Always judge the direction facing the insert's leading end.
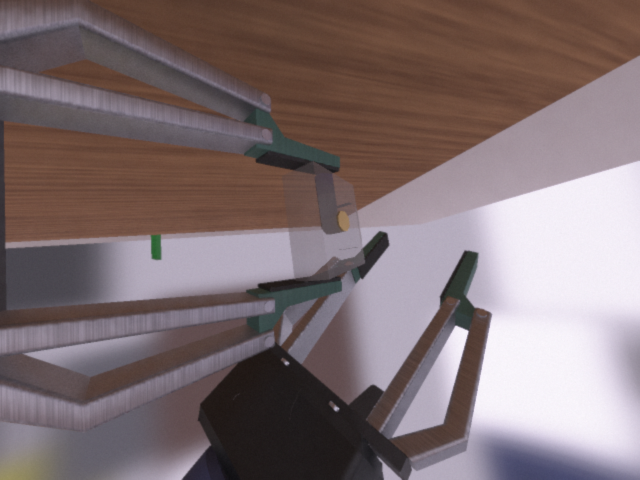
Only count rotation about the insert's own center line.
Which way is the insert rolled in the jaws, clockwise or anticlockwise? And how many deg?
Clockwise, 9°
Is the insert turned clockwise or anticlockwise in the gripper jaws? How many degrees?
Clockwise, 9°
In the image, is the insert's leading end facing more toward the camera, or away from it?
Away
